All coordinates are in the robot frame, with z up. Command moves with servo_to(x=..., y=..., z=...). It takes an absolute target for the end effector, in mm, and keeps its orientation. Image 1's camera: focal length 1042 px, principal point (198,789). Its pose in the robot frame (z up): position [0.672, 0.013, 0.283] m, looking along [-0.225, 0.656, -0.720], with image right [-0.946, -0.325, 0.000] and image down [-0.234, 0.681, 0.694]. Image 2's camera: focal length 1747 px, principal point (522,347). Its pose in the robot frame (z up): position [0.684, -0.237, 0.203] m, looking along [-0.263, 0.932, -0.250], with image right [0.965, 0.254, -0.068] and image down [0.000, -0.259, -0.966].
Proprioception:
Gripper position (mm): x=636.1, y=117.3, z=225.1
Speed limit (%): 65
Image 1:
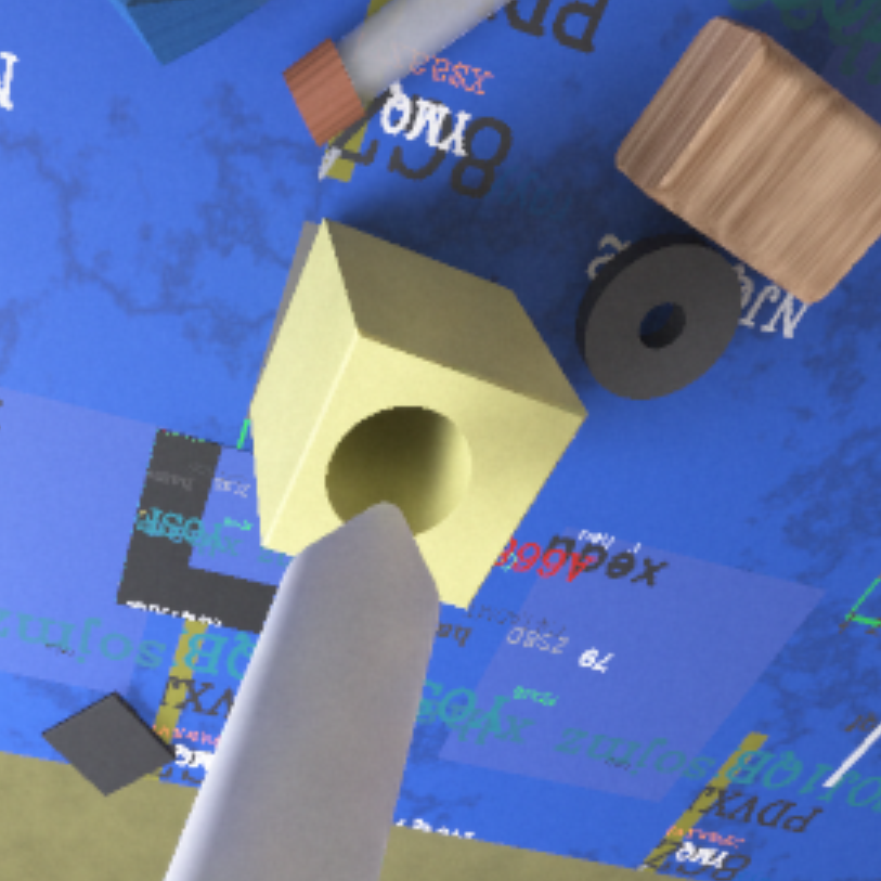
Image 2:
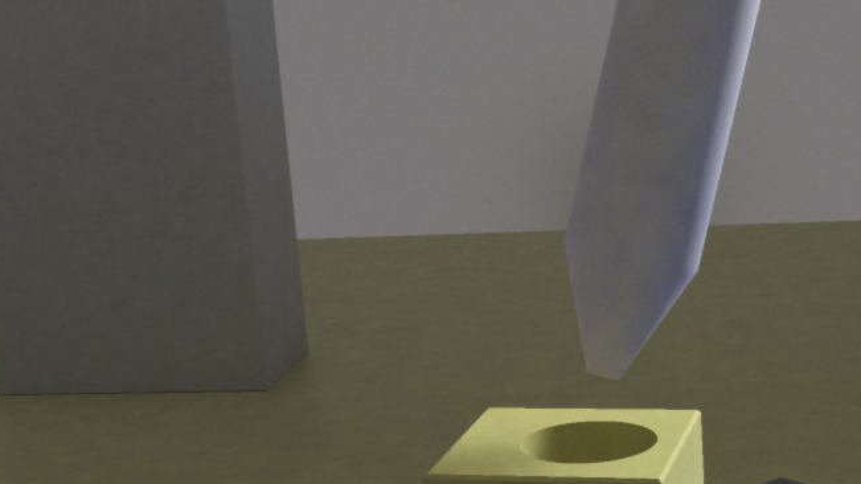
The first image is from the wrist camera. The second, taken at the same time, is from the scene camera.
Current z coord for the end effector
225.1
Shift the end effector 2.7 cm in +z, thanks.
servo_to(x=636.1, y=117.3, z=252.1)
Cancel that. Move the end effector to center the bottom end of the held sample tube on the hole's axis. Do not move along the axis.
servo_to(x=632.9, y=114.4, z=225.1)
